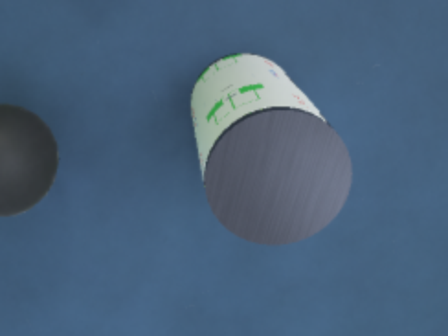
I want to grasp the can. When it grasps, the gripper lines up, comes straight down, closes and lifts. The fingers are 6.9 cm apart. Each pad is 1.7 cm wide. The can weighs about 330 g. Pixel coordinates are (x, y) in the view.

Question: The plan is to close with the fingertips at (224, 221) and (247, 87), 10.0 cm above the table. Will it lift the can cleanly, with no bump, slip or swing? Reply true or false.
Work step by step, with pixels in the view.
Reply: Way in: clear.
The fingers overlap it by 2.2 cm from their tips.
Width at the pads: 6.3 cm
Once gripped, the pads press on it about 20° from head-on.
Weight: about 330 g
Center of mass: (258, 134), 1.8 cm horizontally from the middle of where it's gripped
The pads can hold that.
Answer: true
